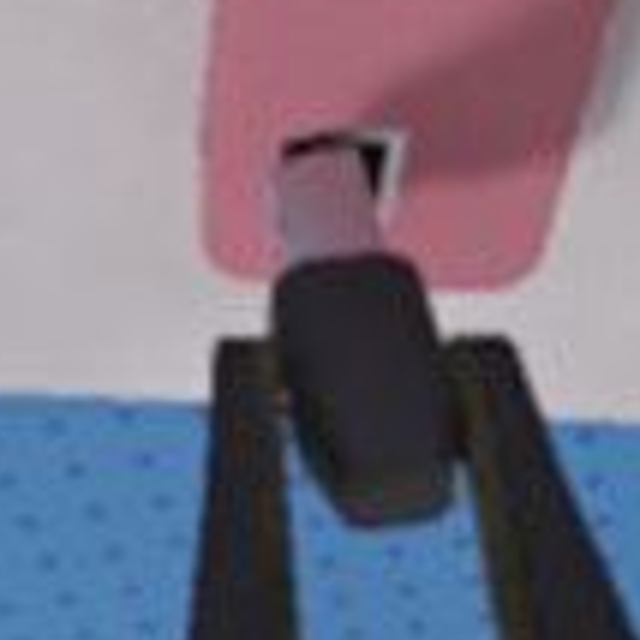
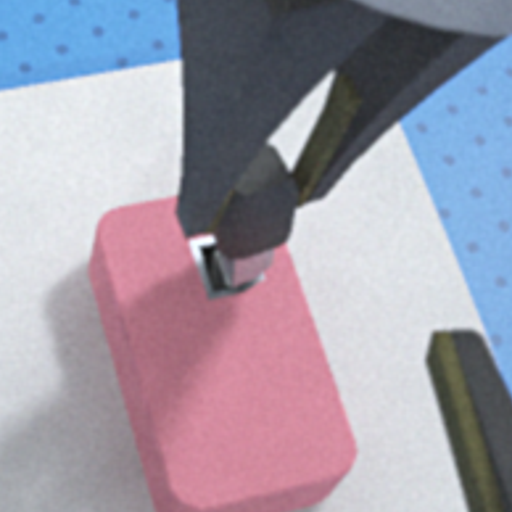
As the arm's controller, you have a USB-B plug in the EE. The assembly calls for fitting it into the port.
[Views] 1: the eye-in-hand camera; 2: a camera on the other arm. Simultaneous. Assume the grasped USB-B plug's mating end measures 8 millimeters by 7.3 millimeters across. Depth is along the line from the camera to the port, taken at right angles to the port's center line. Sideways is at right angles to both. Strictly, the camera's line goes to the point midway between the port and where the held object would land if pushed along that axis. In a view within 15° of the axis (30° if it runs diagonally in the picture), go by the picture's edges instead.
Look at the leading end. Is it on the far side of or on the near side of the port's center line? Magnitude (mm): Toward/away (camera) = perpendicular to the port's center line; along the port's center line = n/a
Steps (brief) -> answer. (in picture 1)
Picture 1: leading end at (310, 185), port at (337, 175)
Picture 2: leading end at (244, 258), port at (228, 264)
Let g be the gap along the axis, d the offset away from picture 1's camera, and s the offset to the right in picture 1
s ≈ -2.3 mm
In picture 1 it looks 0.6 mm out along the axis: 0.71 g + 0.7 d + 0.01 s = 0.6
In picture 2 it looks 2.1 mm across the axis (right is positive): -0.74 d - 0.67 s = 2.1
Solving: g = 1.6 mm, d = -0.8 mm
=> near side, 0.8 mm
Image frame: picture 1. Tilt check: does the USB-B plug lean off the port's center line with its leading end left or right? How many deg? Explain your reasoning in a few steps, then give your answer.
Leading end at (310, 185)
30 mm back along its center line: (398, 497)
If it were straight, that would be at (342, 496)
The difference has a component of 55.6 px right
At about 14.46 px/mm, that's 55.6 / 14.46 = 3.8 mm
Its tail end leans asin(3.8 / 30) = 7° that way, so its leading end points left
=> left, 7°
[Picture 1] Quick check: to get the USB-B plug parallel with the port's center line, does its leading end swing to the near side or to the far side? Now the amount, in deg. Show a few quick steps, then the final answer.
If it were straight, the USB-B plug would be seen about 45° from end-on
It's seen about 48° from end-on
Its tail end leans 48 - 45 = 3° to the far side, so its leading end points to the near side
=> far side, 3°
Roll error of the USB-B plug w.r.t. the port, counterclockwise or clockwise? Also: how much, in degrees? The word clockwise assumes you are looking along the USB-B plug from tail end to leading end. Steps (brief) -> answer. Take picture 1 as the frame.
Across its leading end, its midline runs from (267, 190) to (353, 181)
Matched to the port, that would run from (267, 187) to (353, 183)
So it's rolled about 4° counterclockwise
=> counterclockwise, 4°
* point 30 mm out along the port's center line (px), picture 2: (264, 171)
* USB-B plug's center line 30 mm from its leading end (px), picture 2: (256, 169)
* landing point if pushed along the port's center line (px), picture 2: (242, 262)
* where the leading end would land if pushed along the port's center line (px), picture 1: (309, 172)
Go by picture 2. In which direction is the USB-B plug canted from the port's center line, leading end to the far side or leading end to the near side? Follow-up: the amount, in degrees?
far side, 4°
